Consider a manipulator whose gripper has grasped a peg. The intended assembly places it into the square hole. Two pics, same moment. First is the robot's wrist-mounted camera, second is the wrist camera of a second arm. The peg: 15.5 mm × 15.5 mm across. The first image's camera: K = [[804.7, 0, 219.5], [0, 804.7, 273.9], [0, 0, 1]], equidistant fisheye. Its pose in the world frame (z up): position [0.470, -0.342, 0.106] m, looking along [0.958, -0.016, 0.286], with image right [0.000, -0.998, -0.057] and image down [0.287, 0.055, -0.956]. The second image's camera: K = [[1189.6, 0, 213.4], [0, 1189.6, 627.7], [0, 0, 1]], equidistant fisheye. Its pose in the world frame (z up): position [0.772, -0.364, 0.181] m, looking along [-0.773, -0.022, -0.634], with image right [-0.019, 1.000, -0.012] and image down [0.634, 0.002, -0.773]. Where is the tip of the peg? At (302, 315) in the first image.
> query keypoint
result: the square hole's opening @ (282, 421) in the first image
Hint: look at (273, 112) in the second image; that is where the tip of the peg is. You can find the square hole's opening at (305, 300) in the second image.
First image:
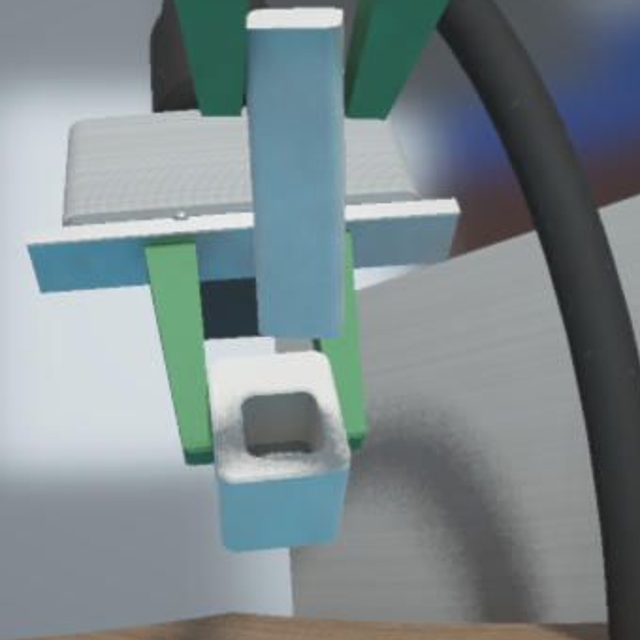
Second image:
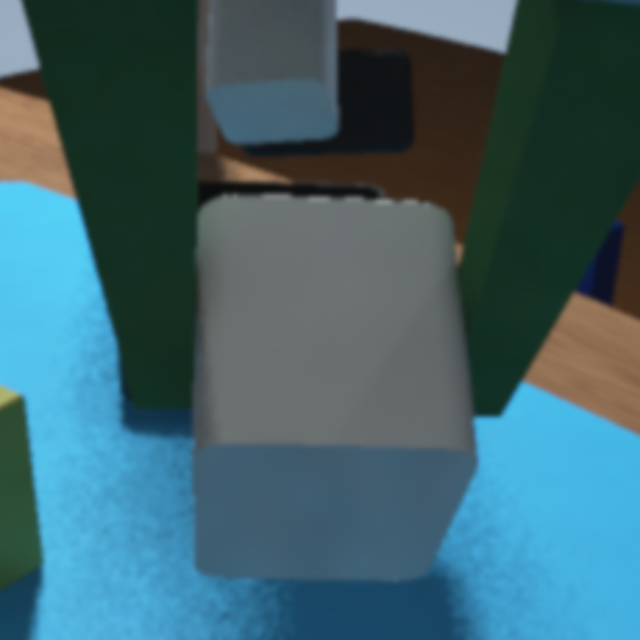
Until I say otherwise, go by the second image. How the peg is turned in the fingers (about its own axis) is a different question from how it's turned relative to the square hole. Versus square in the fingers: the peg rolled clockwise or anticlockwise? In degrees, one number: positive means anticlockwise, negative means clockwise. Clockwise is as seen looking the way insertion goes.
-10
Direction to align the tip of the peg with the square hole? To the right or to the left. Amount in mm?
3 mm right
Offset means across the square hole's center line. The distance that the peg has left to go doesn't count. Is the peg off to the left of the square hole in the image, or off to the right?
It's off to the left.
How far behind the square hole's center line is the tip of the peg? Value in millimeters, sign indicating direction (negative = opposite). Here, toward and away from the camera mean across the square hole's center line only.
-3
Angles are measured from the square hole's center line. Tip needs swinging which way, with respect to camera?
Toward the camera.
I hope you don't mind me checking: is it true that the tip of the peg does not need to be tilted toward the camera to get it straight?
No
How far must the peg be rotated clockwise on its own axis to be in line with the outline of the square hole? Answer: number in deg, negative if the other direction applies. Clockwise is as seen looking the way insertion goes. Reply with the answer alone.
-14
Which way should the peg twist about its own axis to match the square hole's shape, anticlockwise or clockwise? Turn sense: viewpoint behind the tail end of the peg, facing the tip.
anticlockwise
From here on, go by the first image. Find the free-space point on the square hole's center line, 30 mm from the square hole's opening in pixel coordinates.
(286, 322)
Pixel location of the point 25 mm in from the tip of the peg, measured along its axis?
(300, 194)
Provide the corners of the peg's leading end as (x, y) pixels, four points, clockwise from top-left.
(267, 293), (345, 295), (341, 339), (257, 337)
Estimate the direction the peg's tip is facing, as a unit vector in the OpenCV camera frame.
[0.07, 0.87, 0.49]
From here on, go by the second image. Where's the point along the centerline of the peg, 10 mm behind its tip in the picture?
(274, 51)
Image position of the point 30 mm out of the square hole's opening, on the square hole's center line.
(298, 120)
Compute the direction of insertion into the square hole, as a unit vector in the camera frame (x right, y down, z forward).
[-0.01, 0.94, -0.33]
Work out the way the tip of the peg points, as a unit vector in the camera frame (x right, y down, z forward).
[-0.03, 0.99, -0.11]
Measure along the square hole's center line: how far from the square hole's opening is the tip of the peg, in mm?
28 mm
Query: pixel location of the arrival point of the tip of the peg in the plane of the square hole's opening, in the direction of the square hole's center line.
(277, 284)
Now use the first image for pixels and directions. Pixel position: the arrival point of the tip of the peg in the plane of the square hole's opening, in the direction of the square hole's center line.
(296, 408)
